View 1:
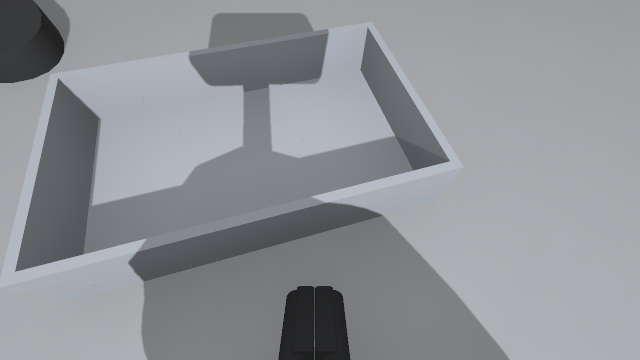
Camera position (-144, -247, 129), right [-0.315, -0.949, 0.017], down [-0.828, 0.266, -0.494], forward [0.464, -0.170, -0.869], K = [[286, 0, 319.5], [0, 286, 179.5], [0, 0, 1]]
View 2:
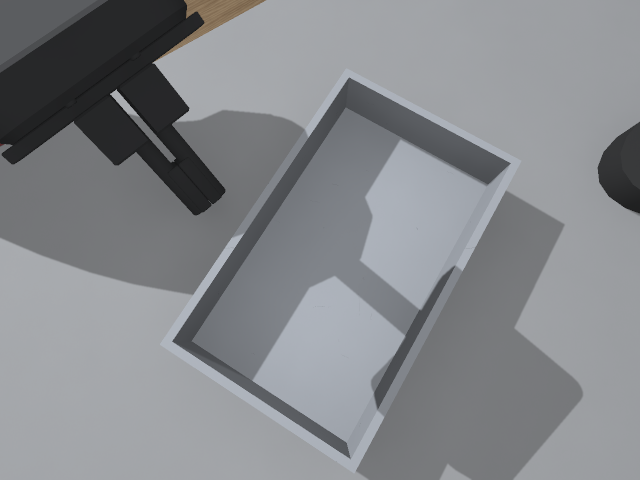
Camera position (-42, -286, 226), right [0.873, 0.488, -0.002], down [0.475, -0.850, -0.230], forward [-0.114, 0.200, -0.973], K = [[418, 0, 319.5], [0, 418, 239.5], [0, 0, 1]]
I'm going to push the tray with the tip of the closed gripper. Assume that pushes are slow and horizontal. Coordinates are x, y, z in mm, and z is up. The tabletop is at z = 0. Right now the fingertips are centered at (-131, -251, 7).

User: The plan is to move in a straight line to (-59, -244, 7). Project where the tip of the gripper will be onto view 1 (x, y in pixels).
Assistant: (257, 162)

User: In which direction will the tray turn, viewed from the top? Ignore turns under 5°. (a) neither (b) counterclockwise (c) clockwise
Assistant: a

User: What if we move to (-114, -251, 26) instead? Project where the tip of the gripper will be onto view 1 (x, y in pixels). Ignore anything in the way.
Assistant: (300, 249)
